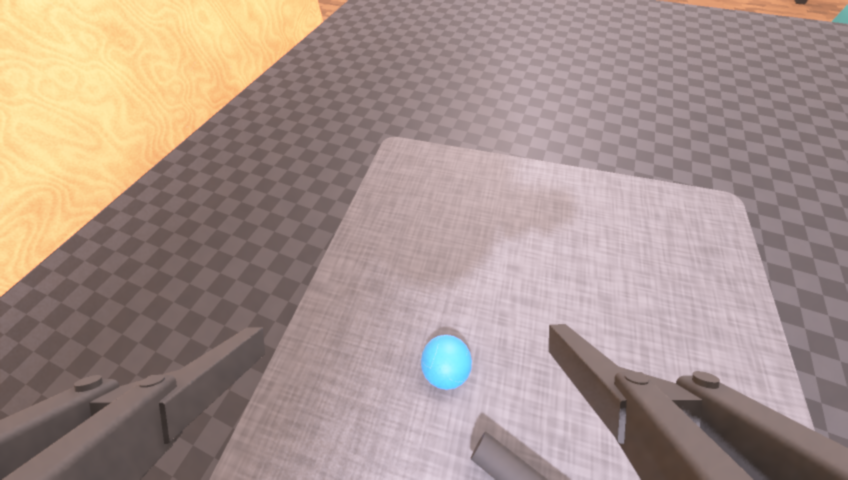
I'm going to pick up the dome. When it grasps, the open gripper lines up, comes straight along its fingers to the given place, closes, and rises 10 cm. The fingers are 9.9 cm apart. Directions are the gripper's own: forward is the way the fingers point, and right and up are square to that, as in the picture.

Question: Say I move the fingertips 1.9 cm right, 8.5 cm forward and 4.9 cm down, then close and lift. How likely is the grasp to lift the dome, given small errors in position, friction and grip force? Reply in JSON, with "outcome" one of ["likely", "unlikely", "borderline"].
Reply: {"outcome": "borderline"}

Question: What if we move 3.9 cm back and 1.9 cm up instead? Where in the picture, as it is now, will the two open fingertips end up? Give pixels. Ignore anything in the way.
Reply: (168, 336) and (615, 332)
